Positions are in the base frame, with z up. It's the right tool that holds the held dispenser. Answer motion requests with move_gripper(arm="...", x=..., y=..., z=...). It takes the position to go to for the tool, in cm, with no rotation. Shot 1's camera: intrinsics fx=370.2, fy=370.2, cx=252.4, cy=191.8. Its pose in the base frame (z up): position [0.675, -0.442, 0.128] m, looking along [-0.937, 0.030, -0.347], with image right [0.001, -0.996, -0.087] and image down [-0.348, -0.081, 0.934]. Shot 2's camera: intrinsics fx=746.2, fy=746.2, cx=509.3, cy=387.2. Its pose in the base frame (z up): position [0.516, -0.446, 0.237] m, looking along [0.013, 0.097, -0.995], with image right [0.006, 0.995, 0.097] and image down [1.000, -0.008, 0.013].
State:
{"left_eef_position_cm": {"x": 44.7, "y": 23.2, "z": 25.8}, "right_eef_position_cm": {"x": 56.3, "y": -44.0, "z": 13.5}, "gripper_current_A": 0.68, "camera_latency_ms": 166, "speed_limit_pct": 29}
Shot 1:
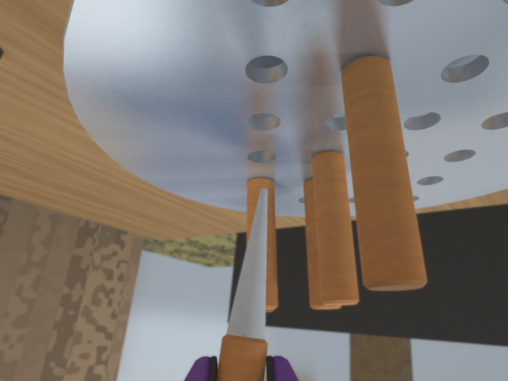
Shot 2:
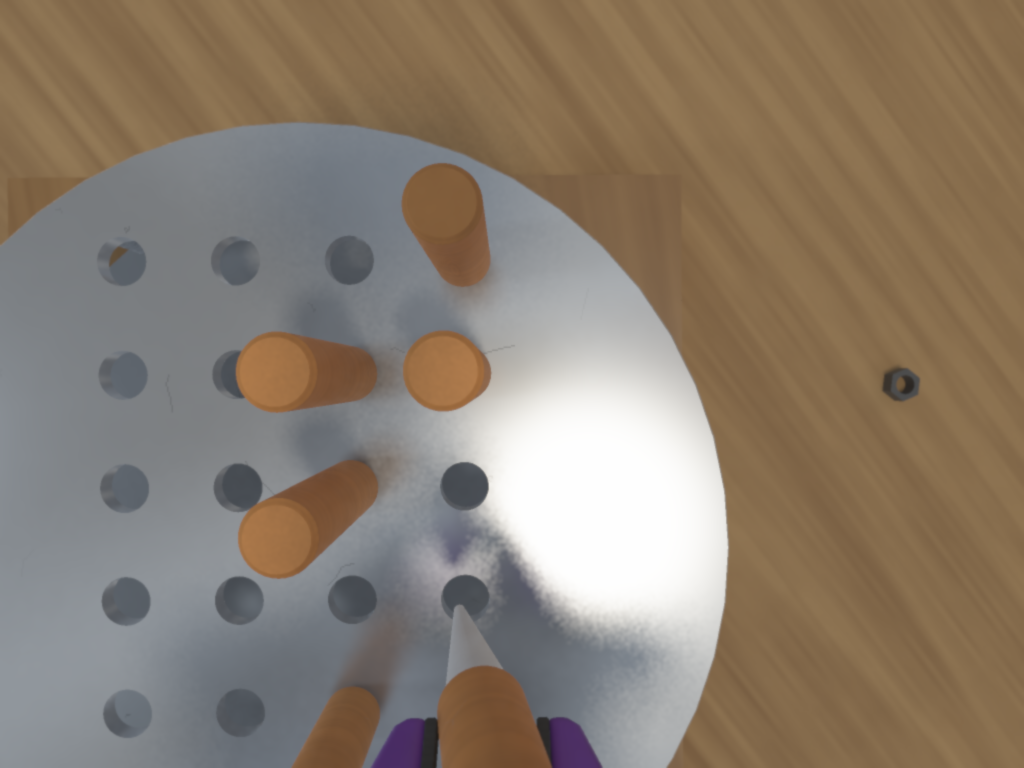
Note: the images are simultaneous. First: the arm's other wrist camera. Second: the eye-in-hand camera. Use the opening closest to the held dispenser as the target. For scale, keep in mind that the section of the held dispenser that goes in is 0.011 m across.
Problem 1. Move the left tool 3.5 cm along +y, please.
move_gripper(arm="left", x=44.7, y=26.7, z=25.8)
